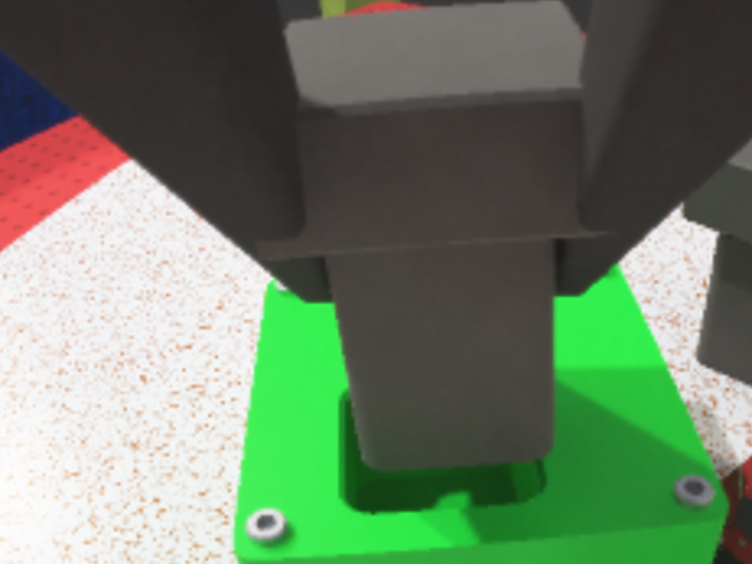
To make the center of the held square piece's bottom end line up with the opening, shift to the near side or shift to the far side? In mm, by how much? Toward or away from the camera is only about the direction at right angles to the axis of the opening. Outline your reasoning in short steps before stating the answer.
Tip at (455,402), opening at (437,437)
Gap along the axis ≈ 3.4 mm
Pushed straight in, it lands at (456,417)
Its miss has a component of 18.8 px to the far side
Scale that way ≈ 3.96 px/mm
Offset = 18.8 / 3.96 = 4.7 mm
Answer: 4.7 mm to the near side

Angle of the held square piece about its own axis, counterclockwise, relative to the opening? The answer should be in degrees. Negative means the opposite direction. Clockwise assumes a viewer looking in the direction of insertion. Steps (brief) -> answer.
Across its tip, its midline runs from (365,408) to (547,395)
Matched to the opening, that would run from (364,412) to (546,391)
So it's rolled about 4° clockwise
Answer: -4

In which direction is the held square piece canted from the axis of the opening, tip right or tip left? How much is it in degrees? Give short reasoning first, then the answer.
Tip at (455,402)
50 mm back along its center line: (430,120)
If it were straight, that would be at (451,118)
The difference has a component of 20.6 px left
At about 7.39 px/mm, that's 20.6 / 7.39 = 2.8 mm
Its upper end leans asin(2.8 / 50) = 3° that way, so its tip points right
Answer: 3° right
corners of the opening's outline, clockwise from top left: (344,385), (515,373), (545,496), (344,512)
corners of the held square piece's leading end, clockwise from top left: (369,353), (537,341), (557,459), (359,472)
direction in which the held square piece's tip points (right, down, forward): [0.07, 0.77, 0.63]
